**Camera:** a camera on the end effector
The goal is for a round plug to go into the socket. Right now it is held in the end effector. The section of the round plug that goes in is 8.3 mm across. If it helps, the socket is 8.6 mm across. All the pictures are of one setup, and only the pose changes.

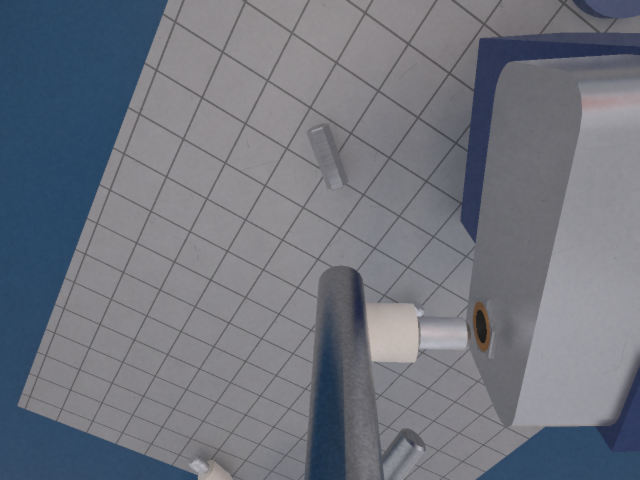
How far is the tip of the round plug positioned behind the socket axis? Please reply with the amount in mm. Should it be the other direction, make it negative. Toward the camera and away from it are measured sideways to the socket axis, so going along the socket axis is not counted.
-0.6
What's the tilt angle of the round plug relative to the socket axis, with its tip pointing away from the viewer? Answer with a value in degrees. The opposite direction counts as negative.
2
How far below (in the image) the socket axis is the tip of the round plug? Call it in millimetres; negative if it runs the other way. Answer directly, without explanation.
1.7
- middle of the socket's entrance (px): [481, 326]
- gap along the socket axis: 3.9 mm

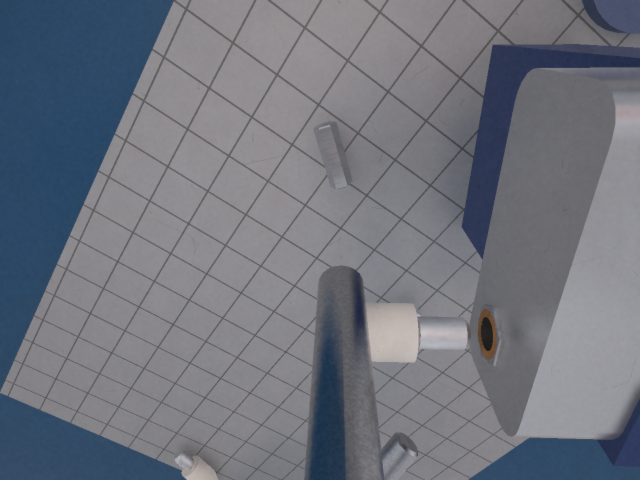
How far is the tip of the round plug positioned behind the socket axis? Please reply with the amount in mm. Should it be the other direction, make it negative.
0.0
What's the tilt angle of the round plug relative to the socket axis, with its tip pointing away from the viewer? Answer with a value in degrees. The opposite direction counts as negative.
0
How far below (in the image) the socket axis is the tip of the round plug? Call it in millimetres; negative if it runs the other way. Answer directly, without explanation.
0.0
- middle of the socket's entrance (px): [486, 333]
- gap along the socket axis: 5.0 mm

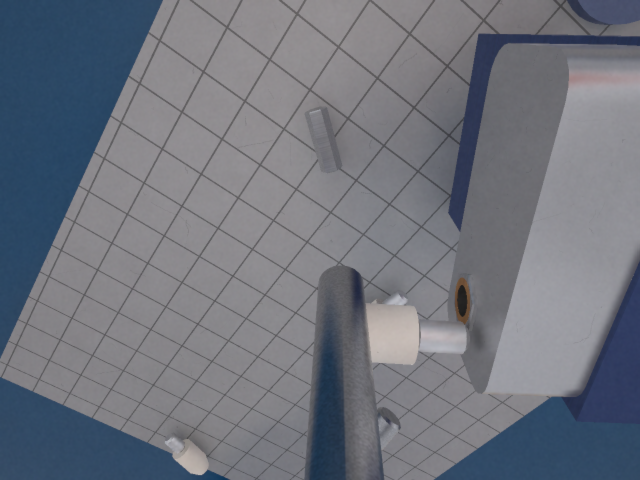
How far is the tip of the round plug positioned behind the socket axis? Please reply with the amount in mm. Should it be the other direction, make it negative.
-2.7
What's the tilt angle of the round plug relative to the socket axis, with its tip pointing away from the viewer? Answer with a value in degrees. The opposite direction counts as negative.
2
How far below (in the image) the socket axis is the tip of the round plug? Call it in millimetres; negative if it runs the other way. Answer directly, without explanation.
9.7
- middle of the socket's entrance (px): [462, 300]
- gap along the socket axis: 0.3 mm
